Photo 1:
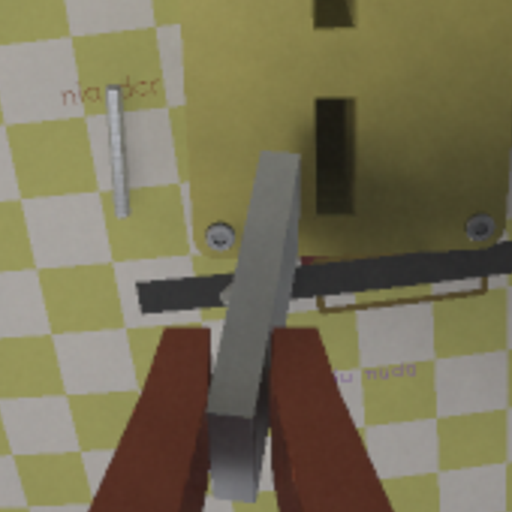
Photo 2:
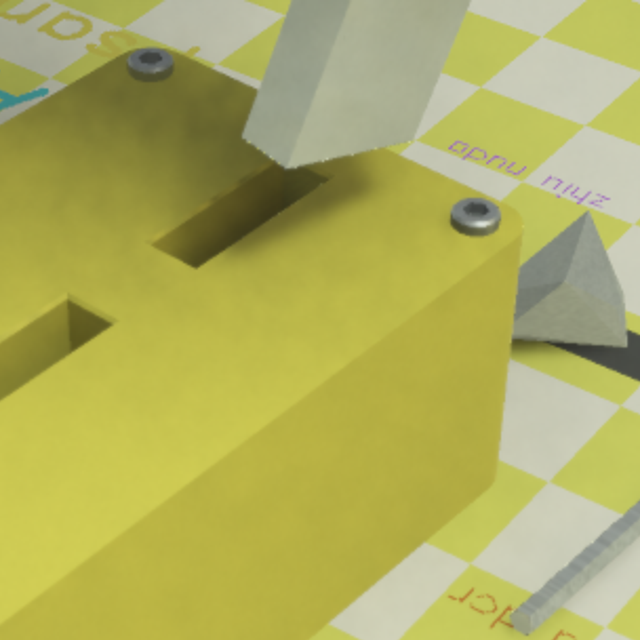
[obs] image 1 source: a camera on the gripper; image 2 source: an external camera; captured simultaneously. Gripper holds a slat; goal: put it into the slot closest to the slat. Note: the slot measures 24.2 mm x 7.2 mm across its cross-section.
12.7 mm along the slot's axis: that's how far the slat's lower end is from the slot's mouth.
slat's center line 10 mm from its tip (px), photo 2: (360, 60)
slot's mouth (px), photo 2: (241, 208)

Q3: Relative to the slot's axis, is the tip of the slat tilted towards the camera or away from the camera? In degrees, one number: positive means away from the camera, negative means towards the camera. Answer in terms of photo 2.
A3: -8
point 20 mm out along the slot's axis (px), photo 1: (344, 204)
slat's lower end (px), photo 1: (280, 200)

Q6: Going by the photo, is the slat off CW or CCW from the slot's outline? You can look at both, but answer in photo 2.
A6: It's off 2° CW.

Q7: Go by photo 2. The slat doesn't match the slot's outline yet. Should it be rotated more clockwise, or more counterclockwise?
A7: It should be rotated more counterclockwise.
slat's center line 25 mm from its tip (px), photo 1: (261, 304)
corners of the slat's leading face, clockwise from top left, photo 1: (261, 149), (299, 153), (298, 247), (262, 244)
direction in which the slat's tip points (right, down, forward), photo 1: [0.15, -0.61, 0.77]
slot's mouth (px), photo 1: (335, 158)
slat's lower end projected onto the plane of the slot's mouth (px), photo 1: (278, 171)

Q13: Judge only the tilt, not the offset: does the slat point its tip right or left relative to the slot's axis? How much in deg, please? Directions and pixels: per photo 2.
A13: 19 degrees left

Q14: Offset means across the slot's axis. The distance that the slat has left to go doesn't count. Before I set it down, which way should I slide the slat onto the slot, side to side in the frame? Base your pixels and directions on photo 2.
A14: Left

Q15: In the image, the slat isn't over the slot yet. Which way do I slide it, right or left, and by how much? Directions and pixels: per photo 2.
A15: Left, 10 mm
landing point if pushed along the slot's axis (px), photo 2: (326, 234)
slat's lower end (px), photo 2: (329, 140)

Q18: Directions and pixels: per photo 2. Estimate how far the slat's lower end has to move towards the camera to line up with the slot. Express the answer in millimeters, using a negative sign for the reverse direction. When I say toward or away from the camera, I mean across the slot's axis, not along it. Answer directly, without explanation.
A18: -5
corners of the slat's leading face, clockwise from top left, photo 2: (241, 137), (369, 112), (412, 142), (285, 170)
